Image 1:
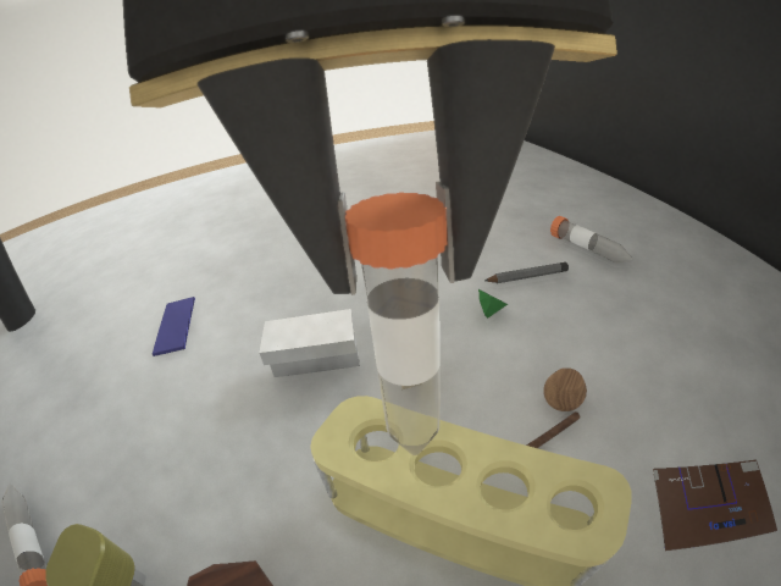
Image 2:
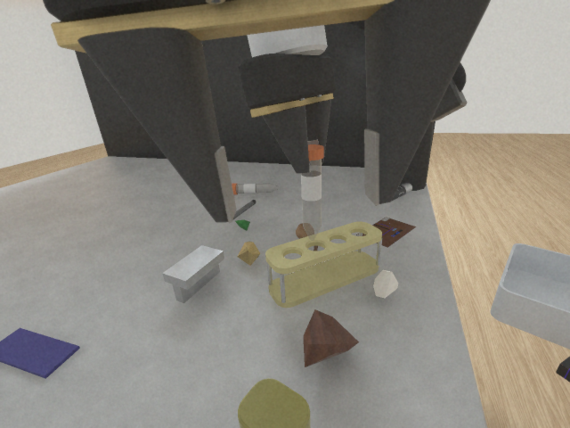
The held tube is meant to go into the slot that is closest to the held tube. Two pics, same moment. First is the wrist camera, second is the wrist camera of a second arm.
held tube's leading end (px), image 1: (415, 450)
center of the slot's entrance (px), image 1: (438, 463)
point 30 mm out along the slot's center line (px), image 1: (438, 422)
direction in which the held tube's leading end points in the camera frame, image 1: [0.11, 0.83, 0.54]
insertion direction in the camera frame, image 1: [0.10, 0.83, 0.54]
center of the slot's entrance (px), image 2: (316, 245)
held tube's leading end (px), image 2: (312, 239)
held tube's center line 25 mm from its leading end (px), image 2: (311, 219)
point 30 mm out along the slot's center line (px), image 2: (316, 221)
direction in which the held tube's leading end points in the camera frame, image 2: [0.05, 0.90, 0.43]
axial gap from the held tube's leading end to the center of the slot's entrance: 12.4 mm
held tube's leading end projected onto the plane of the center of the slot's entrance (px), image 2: (312, 249)
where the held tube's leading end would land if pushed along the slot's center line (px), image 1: (416, 465)
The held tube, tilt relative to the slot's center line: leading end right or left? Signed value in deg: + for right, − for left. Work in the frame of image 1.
0.2
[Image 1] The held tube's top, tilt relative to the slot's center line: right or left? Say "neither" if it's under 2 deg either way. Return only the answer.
neither
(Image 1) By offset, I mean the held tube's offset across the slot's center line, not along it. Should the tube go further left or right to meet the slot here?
right
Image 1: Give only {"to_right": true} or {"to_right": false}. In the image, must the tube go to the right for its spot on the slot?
{"to_right": true}
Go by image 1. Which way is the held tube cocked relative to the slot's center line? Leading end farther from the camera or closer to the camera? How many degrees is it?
0.0 deg
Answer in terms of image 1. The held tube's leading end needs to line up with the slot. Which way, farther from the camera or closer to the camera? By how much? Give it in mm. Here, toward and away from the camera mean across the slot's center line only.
0.8 mm farther
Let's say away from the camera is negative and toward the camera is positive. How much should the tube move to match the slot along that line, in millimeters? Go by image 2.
-8.5 mm
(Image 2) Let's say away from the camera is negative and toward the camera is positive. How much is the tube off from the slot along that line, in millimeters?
+8.5 mm
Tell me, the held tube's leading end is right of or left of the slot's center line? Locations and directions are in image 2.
left
